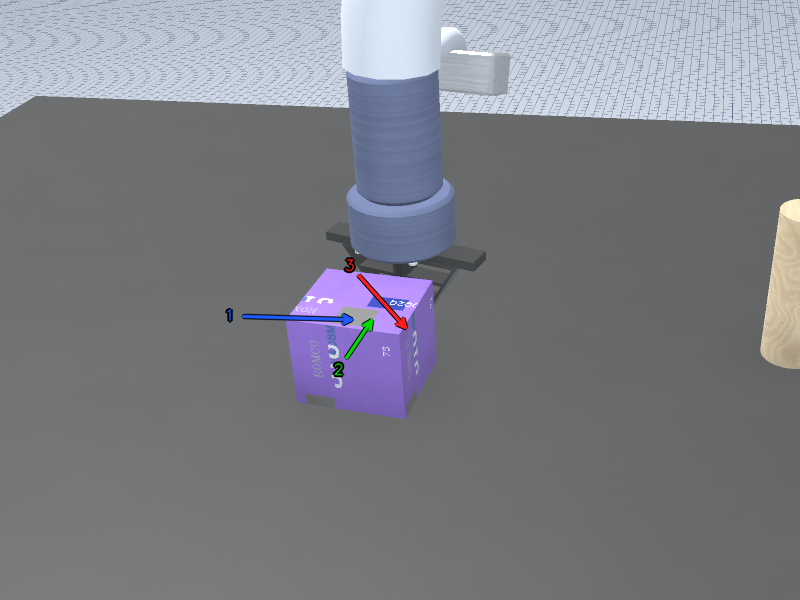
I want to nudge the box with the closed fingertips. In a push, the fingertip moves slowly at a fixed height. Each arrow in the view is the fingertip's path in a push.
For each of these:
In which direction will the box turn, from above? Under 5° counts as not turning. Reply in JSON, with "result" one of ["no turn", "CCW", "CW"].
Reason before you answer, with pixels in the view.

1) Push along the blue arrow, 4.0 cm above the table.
Center of mass: (364, 341)
Path: (243, 316) to (351, 319)
The line of the push goes through the center of mass.
That leaves almost no lever to turn it.
Answer: {"result": "no turn"}
